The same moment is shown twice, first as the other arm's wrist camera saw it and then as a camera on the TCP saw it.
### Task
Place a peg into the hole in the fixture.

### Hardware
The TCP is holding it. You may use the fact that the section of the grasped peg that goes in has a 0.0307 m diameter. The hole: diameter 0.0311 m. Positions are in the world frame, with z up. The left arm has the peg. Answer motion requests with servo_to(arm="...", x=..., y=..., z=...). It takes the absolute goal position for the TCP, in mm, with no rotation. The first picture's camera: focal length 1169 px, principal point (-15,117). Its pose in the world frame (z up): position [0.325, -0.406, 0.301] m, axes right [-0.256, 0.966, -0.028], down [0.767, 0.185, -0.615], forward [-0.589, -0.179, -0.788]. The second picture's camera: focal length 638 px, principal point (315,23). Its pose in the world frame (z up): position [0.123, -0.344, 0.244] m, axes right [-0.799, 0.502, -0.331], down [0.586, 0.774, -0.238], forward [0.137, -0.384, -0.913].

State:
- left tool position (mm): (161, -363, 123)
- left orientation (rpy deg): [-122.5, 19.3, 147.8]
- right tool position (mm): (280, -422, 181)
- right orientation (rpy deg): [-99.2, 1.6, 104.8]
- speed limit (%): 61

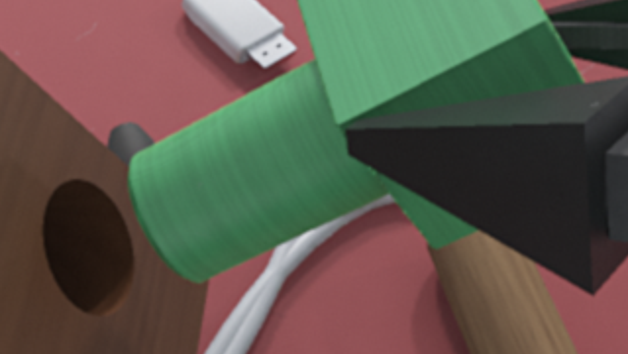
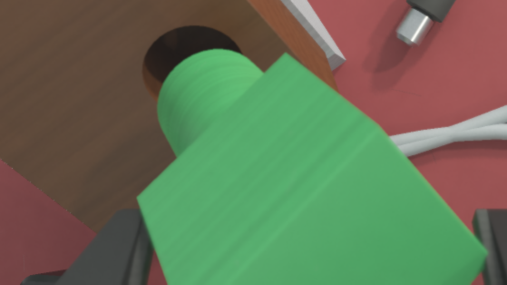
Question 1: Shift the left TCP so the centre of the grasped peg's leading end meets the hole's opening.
servo_to(arm="left", x=165, y=-378, z=113)
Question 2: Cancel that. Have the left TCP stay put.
servo_to(arm="left", x=161, y=-363, z=123)
